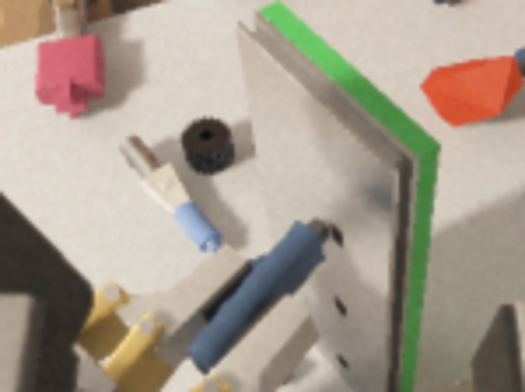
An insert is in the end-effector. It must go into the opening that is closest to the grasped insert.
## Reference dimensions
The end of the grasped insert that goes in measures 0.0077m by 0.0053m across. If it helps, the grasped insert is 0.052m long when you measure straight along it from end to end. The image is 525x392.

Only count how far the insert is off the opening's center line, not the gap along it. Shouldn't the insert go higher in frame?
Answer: No
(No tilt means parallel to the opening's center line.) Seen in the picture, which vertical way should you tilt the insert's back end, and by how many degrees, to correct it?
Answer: Up, 16°
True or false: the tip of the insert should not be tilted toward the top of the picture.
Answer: True
